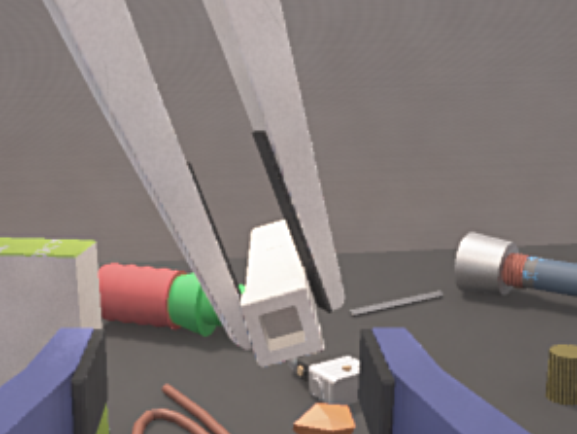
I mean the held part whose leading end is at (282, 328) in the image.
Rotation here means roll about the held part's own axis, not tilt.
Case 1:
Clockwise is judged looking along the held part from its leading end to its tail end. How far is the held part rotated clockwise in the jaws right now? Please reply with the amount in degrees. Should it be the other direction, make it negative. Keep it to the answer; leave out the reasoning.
4
